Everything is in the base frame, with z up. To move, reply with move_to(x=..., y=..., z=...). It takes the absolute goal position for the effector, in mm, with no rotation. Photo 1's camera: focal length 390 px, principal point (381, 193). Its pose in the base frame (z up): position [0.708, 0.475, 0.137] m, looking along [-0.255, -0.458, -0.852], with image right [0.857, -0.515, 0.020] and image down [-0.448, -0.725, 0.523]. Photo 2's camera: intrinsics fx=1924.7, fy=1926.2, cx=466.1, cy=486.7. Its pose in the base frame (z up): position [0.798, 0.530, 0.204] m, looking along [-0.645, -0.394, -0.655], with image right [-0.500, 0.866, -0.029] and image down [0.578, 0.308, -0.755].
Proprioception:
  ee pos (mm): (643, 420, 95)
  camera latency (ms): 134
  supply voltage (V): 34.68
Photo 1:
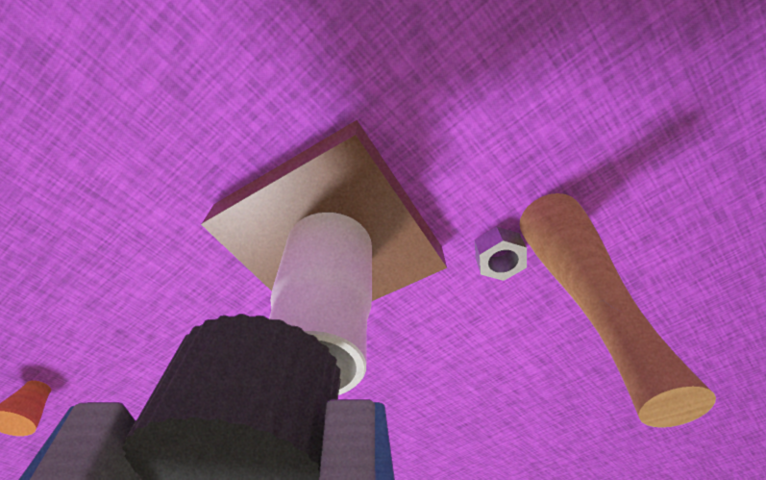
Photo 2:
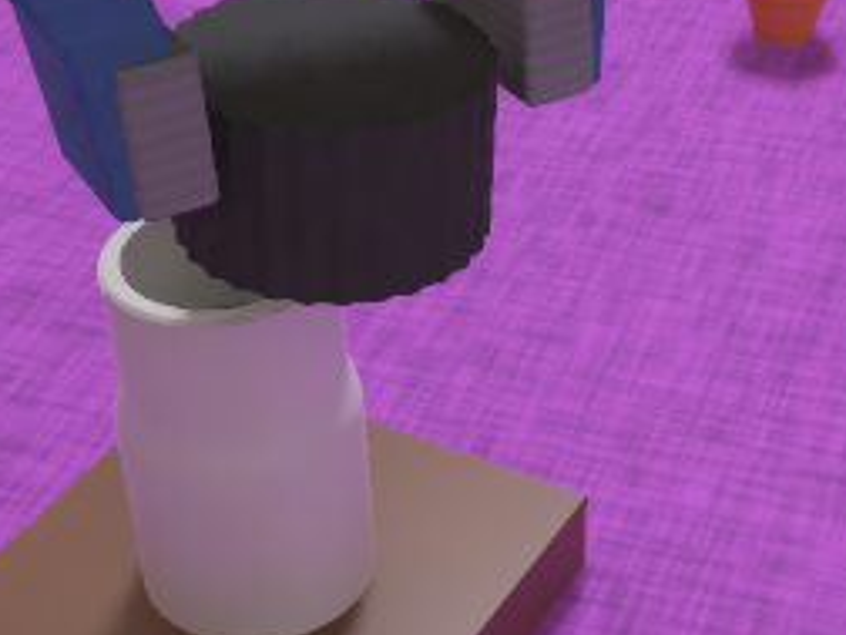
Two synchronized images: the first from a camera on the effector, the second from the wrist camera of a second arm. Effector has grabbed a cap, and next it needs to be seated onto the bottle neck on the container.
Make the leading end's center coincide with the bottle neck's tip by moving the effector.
move_to(x=642, y=401, z=84)
